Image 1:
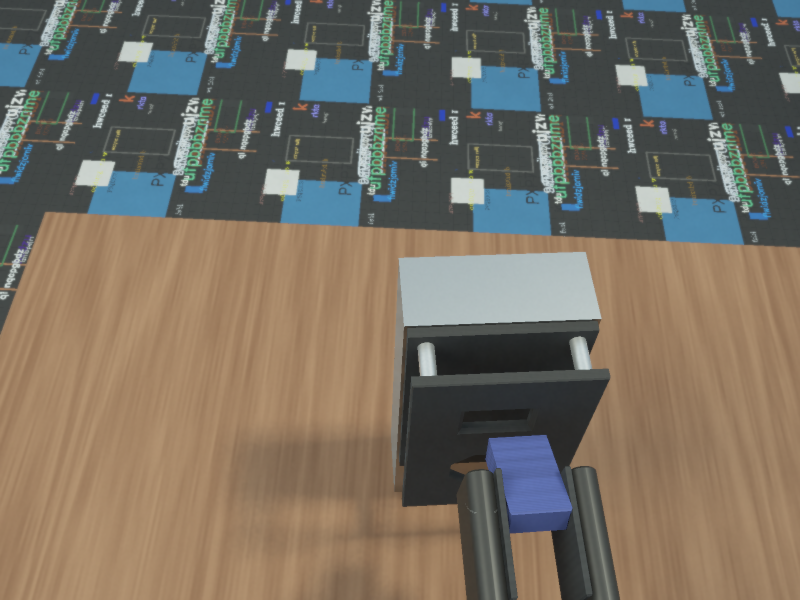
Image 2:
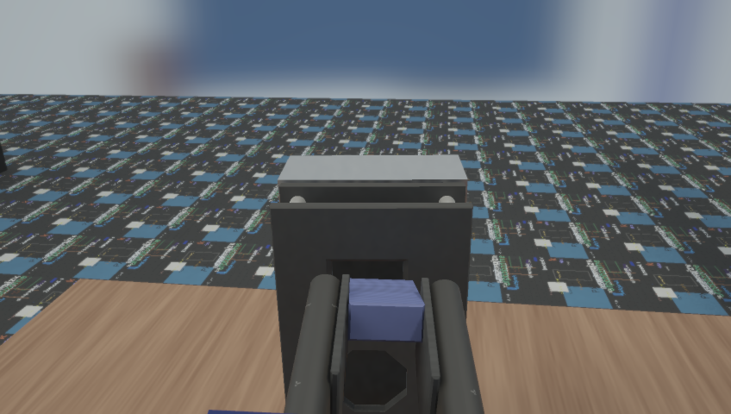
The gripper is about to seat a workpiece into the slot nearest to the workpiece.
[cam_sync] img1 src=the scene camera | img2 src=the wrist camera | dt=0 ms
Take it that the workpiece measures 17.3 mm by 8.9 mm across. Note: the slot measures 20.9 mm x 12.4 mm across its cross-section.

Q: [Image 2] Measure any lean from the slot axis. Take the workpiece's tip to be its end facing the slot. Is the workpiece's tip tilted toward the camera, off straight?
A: No.

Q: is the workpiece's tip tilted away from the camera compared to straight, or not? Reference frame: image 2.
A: yes

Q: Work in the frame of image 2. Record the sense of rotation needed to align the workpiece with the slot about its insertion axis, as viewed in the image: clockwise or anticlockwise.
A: anticlockwise

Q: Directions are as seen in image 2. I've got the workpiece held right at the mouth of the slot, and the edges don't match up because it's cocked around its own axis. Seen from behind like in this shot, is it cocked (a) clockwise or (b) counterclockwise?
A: a

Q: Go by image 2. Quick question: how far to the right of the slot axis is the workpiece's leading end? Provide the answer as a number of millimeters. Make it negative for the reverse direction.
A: 4

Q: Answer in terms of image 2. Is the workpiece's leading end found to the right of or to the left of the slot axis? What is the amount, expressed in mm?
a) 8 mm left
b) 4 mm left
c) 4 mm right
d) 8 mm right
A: c

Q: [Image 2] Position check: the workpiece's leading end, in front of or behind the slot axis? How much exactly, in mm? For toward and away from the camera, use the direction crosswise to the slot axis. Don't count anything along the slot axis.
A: in front, 1 mm

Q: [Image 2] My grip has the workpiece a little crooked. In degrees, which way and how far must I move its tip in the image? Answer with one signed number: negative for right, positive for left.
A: -2.4°

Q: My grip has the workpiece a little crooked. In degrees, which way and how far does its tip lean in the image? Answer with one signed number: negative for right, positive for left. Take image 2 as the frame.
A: 2.4°
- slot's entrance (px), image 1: [497, 421]
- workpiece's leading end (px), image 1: [515, 445]
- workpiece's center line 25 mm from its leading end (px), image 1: [536, 512]
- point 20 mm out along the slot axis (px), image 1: [506, 483]
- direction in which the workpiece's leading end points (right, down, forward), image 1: [-0.12, -0.60, 0.79]
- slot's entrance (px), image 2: [367, 282]
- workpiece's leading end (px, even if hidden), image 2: [380, 294]
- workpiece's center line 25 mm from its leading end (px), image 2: [385, 319]
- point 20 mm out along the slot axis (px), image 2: [365, 321]
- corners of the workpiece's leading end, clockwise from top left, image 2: [351, 279], [410, 281], [409, 309], [350, 307]
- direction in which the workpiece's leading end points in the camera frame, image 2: [-0.02, -0.06, 1.00]
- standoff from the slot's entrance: 9 mm
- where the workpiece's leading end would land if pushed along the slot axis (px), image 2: [380, 278]
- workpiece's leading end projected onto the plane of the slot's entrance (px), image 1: [511, 419]

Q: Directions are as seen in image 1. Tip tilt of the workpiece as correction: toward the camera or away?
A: As correction, the tip should be tilted 17.2° toward the camera.

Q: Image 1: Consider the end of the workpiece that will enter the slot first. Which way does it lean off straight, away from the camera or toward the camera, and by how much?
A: Away from the camera, 17.2°

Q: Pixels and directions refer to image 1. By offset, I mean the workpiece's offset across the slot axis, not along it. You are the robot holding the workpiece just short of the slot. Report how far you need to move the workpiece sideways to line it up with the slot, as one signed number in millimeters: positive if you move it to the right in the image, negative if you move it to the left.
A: -4 mm

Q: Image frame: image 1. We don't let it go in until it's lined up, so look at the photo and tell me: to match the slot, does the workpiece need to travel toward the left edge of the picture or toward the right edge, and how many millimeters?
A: Toward the left edge, 4 mm
